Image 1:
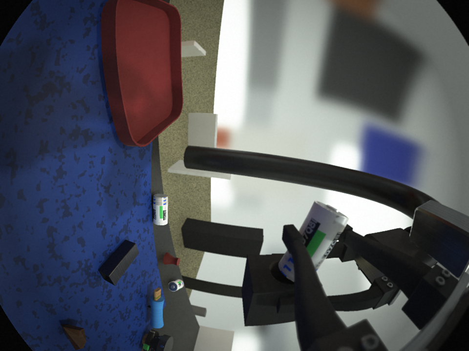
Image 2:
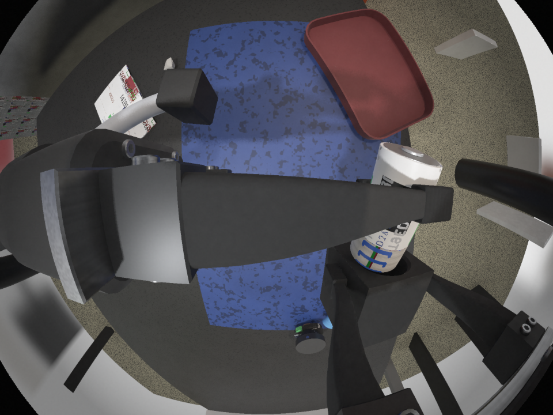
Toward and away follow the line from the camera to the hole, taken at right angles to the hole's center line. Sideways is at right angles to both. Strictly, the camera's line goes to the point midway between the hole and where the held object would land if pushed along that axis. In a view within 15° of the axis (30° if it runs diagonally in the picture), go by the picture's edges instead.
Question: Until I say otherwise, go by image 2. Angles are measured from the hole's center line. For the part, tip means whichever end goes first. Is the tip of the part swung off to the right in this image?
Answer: No.
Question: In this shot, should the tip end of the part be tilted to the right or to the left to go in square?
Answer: It should be tilted to the right.
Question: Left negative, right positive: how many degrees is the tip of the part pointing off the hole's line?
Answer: -11.6°
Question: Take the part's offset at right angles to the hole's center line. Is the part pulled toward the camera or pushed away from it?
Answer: pulled
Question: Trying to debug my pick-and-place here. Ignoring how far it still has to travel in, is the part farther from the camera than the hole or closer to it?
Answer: Closer
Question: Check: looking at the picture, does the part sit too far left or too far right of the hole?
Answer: Too far left
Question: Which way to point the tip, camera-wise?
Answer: Toward the camera.
